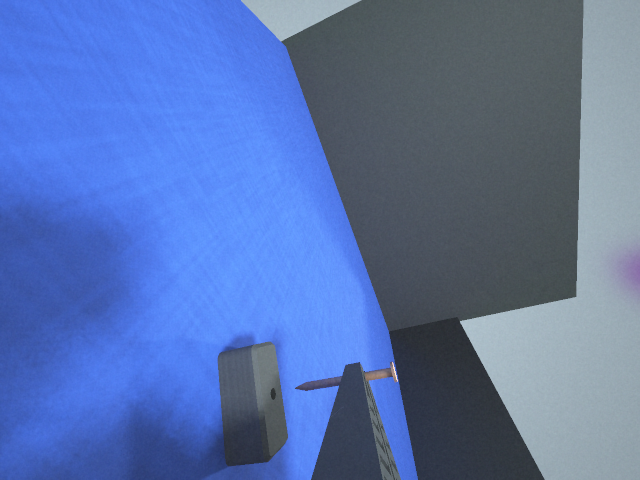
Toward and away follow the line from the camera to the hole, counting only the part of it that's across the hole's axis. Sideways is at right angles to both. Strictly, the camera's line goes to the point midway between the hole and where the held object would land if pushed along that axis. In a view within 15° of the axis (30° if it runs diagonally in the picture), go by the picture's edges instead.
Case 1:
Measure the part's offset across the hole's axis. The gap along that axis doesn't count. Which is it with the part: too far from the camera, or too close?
Too far from the camera, 2.1 mm.
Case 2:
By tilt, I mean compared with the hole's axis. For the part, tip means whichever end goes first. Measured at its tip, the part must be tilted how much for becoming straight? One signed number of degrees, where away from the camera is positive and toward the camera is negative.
+2°
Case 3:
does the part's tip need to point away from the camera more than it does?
yes
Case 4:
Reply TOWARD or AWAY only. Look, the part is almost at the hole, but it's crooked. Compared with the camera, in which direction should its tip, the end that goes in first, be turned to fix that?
AWAY
